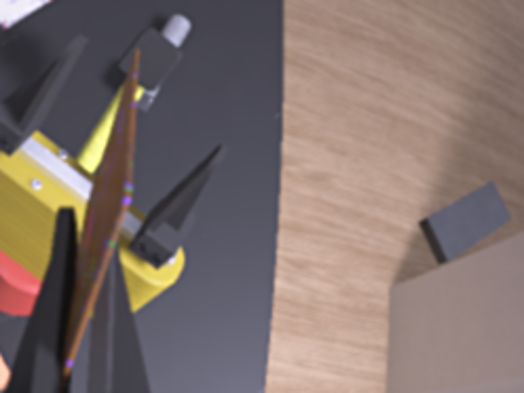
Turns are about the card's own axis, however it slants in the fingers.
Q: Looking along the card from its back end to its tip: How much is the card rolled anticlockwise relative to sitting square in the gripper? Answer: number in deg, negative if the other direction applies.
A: -19

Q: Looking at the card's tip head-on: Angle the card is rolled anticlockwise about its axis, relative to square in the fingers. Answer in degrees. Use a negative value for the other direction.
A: +19

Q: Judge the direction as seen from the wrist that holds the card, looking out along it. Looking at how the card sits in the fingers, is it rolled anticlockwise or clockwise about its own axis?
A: clockwise
